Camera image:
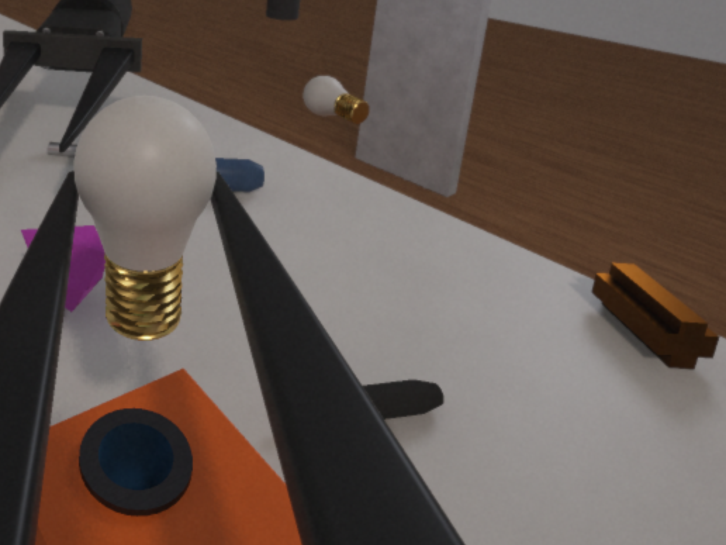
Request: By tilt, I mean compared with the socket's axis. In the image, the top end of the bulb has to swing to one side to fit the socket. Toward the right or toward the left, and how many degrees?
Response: Toward the right, 2°
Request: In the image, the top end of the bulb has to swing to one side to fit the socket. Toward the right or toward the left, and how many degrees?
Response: Toward the right, 2°
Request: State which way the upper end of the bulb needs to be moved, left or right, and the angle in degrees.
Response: Right, 2 degrees
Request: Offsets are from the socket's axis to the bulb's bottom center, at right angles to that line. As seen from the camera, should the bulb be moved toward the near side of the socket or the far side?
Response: far
